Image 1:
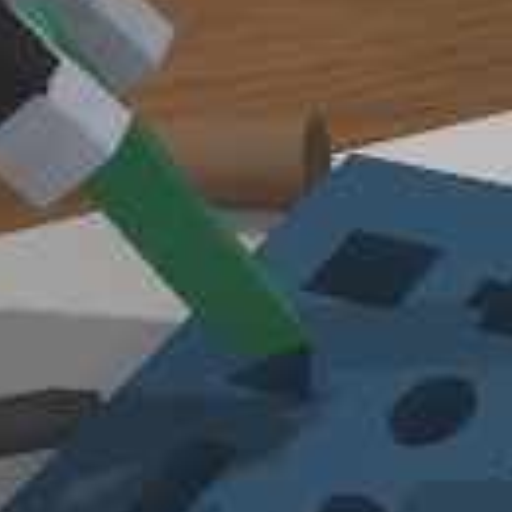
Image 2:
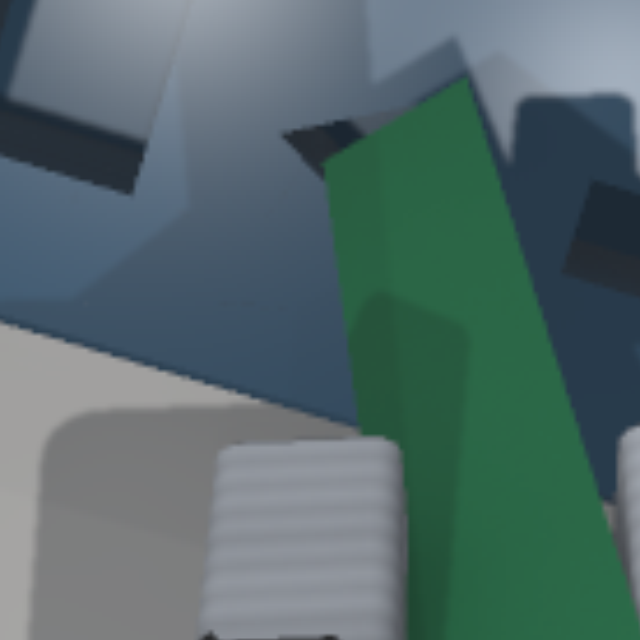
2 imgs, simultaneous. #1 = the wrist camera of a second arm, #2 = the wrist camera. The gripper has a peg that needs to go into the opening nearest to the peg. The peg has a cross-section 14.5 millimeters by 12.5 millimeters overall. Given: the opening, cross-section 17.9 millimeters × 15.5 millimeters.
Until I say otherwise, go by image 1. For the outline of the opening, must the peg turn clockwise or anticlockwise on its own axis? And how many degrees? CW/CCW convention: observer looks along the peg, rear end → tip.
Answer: 20° clockwise
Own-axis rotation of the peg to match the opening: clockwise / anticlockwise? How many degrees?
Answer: 20° clockwise
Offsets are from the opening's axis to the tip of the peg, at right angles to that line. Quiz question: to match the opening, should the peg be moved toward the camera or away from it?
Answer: Away from it
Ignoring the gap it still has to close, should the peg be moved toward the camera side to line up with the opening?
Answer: No
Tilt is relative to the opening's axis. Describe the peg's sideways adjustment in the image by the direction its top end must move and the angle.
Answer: Right, 21°
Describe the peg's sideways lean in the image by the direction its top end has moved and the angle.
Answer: Left, 21°
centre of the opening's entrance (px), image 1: (280, 372)
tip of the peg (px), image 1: (279, 334)
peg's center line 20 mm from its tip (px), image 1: (209, 252)
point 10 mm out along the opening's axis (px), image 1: (267, 326)
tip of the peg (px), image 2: (419, 154)
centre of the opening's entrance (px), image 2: (384, 166)
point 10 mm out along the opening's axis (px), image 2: (376, 189)
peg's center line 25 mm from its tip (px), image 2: (459, 320)
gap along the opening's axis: 11.2 mm
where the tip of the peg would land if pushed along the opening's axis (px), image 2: (425, 131)
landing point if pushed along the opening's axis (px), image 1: (293, 387)
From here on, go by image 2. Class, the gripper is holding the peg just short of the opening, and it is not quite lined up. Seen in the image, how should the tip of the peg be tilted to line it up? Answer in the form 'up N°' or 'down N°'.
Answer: down 19°
